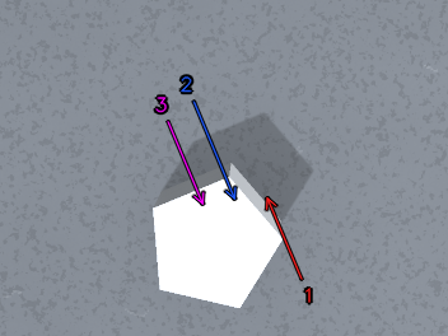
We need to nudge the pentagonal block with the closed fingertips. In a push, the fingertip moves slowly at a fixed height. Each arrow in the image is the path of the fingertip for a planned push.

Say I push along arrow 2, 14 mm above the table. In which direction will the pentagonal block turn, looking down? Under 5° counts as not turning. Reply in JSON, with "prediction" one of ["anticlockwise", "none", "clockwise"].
{"prediction": "clockwise"}
